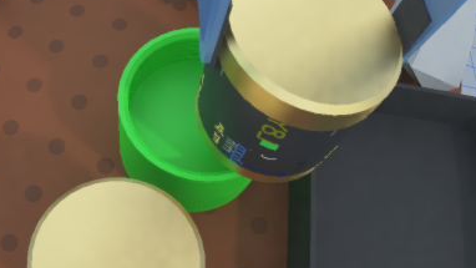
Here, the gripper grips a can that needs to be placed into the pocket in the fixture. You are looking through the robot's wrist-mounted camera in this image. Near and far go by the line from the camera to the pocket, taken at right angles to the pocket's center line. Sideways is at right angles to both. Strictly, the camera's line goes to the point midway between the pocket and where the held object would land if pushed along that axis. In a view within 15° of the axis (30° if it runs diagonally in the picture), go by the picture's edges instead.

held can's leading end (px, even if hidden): [265, 115]
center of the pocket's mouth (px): [204, 98]
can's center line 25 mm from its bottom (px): [282, 85]
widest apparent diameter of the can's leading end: 133 px
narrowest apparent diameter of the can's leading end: 116 px
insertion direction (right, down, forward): [0.00, 0.39, 0.92]
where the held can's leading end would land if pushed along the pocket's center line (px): [265, 115]
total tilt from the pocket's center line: 0°
